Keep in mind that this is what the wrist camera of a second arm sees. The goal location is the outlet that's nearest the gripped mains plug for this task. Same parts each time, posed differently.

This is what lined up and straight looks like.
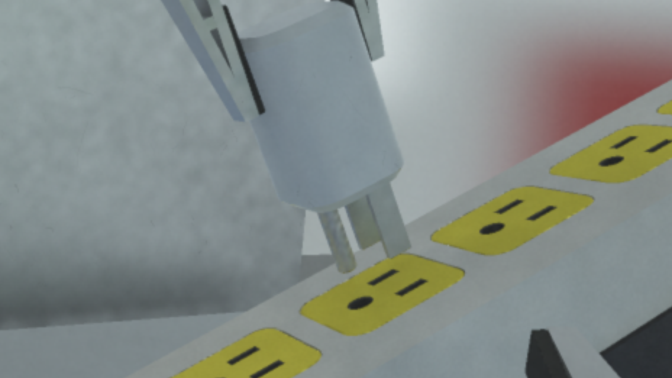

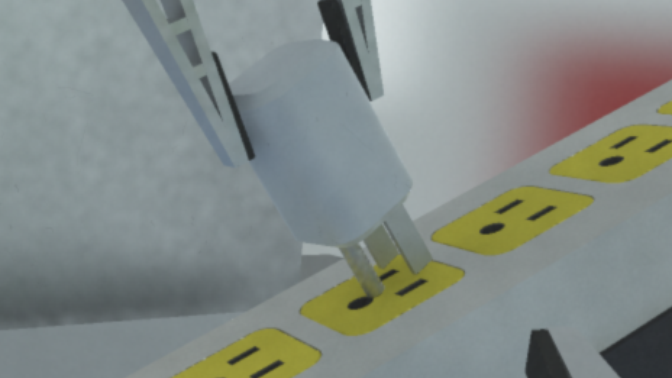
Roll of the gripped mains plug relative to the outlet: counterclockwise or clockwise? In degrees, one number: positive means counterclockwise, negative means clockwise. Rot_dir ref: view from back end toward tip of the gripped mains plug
7

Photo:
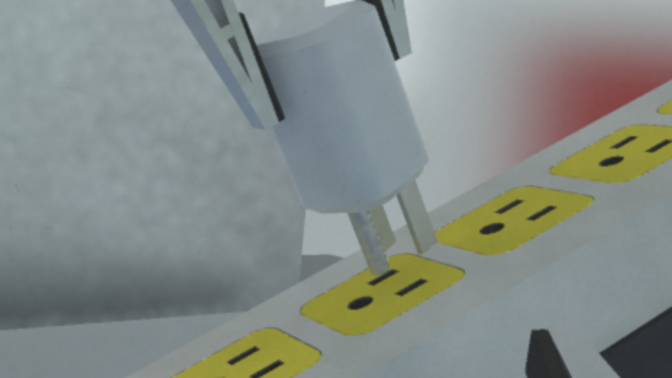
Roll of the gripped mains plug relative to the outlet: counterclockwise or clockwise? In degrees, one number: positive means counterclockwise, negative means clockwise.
19

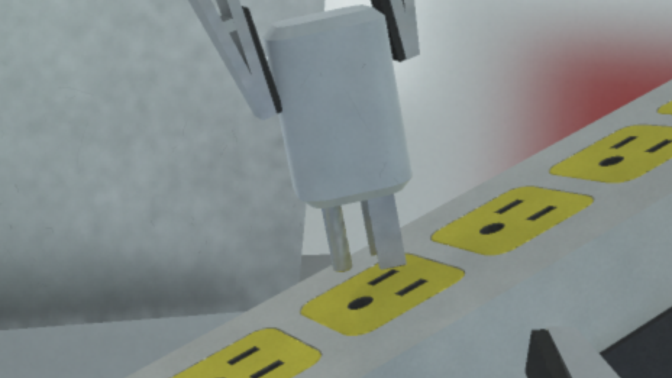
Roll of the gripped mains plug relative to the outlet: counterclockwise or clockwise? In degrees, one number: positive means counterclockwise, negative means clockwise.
-22

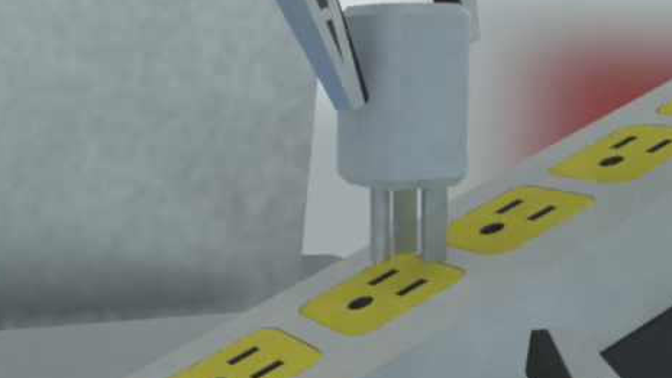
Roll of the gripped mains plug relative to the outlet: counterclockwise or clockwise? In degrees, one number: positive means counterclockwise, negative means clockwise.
0
